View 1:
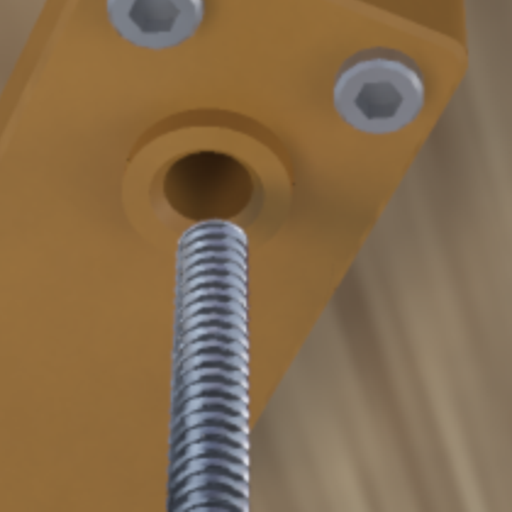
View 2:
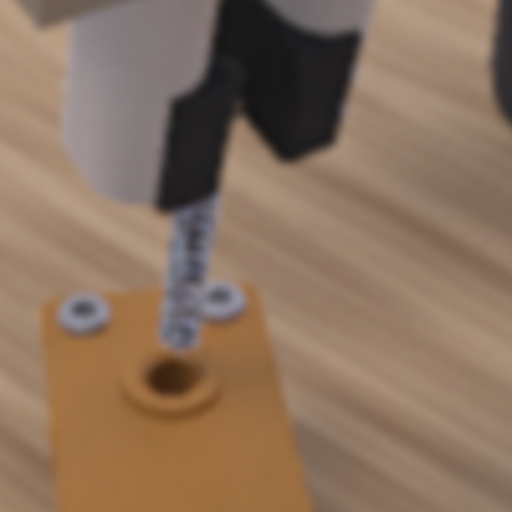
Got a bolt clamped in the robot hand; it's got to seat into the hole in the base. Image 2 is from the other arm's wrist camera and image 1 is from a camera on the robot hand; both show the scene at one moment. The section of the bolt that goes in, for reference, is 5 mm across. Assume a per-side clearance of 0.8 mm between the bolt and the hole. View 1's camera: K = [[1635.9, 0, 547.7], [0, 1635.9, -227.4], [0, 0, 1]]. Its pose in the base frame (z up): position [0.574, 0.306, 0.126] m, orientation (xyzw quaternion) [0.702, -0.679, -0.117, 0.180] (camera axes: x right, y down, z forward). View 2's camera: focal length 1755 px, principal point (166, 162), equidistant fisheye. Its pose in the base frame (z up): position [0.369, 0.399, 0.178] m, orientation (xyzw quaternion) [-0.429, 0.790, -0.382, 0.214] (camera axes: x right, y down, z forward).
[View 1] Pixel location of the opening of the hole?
(207, 195)
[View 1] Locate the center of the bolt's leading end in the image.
(213, 242)
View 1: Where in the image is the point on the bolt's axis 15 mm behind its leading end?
(209, 413)
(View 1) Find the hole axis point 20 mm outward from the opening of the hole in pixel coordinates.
(171, 402)
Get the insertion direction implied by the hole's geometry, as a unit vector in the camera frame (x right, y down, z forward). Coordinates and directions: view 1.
[-0.08, -0.41, 0.91]
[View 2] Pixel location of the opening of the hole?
(171, 372)
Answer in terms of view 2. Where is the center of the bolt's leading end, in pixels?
(178, 338)
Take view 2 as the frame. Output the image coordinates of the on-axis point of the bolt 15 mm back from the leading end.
(191, 242)
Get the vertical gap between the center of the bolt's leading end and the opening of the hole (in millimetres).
5.3
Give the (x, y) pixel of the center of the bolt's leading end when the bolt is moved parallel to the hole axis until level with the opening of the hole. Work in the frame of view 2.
(178, 369)
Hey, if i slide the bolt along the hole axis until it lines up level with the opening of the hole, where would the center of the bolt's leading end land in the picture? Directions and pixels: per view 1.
(220, 194)
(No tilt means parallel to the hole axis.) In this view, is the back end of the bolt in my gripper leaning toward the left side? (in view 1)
No
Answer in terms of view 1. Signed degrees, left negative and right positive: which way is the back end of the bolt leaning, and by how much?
+6°
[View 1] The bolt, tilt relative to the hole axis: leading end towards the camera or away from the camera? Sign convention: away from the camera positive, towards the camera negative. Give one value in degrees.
-2
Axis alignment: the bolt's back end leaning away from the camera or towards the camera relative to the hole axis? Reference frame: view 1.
away
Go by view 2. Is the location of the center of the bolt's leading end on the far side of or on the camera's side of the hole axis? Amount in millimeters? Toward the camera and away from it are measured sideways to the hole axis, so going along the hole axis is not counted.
0.6 mm to the far side
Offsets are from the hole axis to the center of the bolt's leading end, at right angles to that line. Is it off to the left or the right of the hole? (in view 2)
right
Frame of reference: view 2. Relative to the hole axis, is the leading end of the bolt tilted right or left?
left
